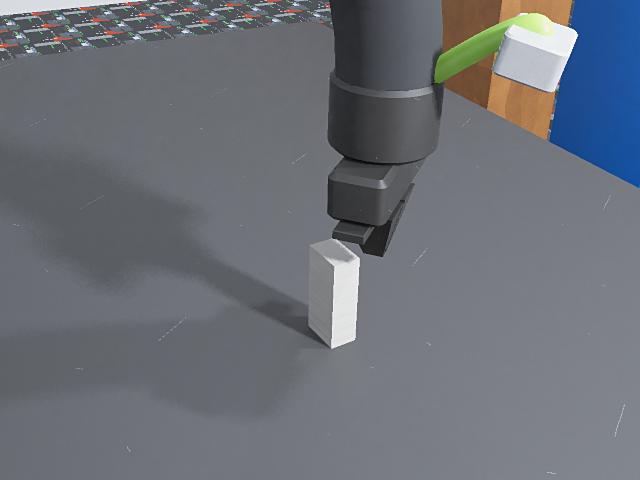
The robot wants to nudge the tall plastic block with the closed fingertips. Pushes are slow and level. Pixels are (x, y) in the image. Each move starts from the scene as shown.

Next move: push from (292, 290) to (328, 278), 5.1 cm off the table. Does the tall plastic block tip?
Yes.

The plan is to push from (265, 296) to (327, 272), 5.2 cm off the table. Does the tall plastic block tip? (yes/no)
yes
